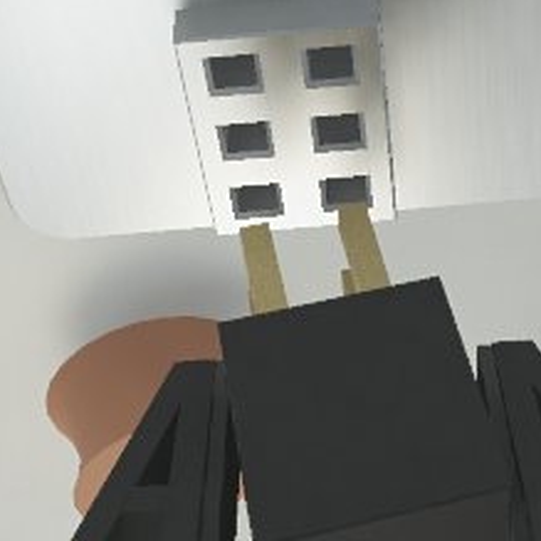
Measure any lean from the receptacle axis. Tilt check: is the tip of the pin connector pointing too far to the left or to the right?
left
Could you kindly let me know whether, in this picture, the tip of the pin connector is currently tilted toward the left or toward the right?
The tip is tilted toward the left.
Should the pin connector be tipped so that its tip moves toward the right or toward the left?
Its tip should move toward the right.
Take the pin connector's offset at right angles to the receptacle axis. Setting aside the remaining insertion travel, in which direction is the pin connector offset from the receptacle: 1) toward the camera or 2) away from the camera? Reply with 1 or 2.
2
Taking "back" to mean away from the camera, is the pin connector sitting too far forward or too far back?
too far back
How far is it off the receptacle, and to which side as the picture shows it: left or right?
1.7 mm to the right
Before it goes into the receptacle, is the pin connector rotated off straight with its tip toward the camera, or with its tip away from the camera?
It's rotated with its tip away from the camera.
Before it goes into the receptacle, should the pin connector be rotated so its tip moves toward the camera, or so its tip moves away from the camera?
It should be rotated so its tip moves toward the camera.
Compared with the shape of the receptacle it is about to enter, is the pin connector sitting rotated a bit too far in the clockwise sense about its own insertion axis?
Yes
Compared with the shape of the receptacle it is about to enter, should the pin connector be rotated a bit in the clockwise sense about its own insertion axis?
No
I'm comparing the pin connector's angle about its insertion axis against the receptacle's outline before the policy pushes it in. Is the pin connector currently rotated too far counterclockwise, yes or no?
No.
